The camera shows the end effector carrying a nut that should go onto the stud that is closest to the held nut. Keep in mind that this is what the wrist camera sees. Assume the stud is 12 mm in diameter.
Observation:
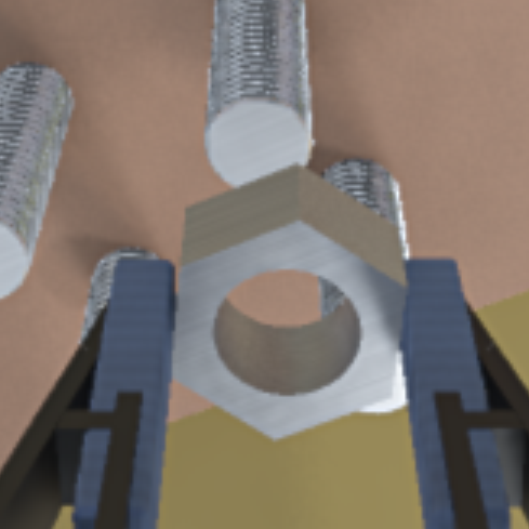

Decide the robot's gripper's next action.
Shift the nut 2.7 mm left and 2.0 mm away from the camera. Then guide it straight on.
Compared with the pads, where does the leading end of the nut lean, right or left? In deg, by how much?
0°
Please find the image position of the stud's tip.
(258, 147)
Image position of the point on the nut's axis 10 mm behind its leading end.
(287, 332)
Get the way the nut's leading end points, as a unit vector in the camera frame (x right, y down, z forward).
[0.05, -0.34, 0.94]
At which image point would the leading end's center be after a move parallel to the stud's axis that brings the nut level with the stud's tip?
(282, 130)
